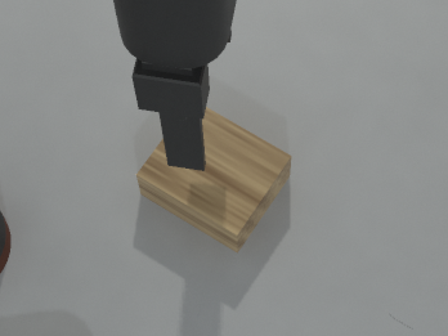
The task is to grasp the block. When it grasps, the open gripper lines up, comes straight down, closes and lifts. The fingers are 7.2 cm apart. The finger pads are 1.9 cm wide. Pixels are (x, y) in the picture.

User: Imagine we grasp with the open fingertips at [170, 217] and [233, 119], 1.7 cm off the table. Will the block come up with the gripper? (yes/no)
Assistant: yes
